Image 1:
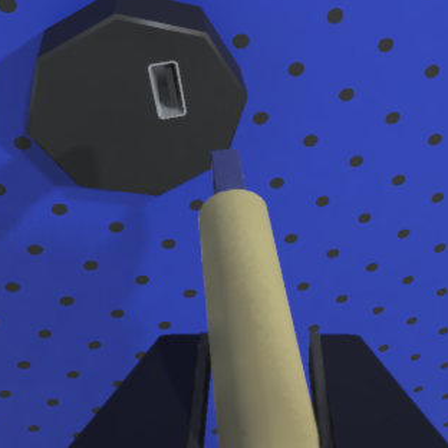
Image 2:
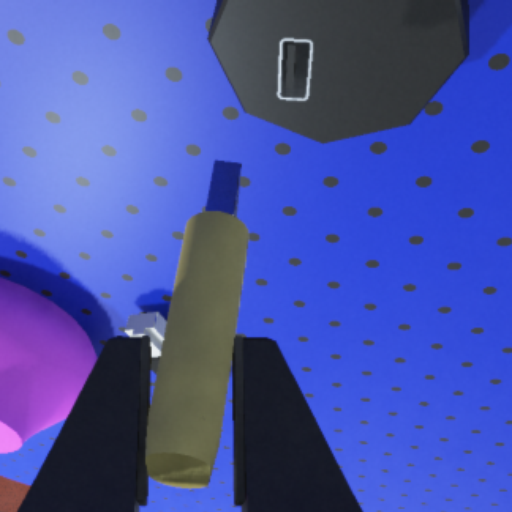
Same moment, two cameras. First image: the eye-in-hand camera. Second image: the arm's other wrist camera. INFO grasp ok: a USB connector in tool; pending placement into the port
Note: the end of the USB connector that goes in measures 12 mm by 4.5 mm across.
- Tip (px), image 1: [225, 177]
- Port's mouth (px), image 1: [167, 90]
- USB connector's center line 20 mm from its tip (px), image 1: [239, 270]
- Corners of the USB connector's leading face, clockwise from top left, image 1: [210, 150], [237, 147], [239, 202], [213, 205]
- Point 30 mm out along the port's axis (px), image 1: [176, 186]
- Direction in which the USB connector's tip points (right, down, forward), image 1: [-0.15, -0.54, 0.83]
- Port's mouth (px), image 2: [294, 70]
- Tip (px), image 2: [226, 185]
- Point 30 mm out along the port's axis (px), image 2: [274, 193]
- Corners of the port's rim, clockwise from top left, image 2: [282, 40], [310, 42], [305, 98], [279, 97]
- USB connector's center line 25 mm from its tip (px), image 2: [205, 309]
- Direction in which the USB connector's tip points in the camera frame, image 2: [0.15, -0.89, 0.44]
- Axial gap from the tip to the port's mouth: 29.5 mm
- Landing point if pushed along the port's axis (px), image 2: [250, 66]
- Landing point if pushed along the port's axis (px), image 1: [207, 85]

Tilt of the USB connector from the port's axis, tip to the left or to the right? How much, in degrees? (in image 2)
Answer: 1° left

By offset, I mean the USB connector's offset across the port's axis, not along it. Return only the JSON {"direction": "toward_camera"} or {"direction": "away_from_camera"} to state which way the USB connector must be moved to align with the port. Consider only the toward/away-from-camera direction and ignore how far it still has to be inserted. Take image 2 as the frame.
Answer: {"direction": "toward_camera"}

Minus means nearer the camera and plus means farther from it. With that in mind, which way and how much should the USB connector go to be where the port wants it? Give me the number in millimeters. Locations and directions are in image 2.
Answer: -0.7 mm

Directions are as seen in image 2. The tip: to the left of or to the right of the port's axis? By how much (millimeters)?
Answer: 8.2 mm left

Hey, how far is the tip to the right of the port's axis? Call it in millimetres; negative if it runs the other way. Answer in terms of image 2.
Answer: -8.2

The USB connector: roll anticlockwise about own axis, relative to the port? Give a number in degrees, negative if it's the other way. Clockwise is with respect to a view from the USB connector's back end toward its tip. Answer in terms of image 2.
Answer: -4
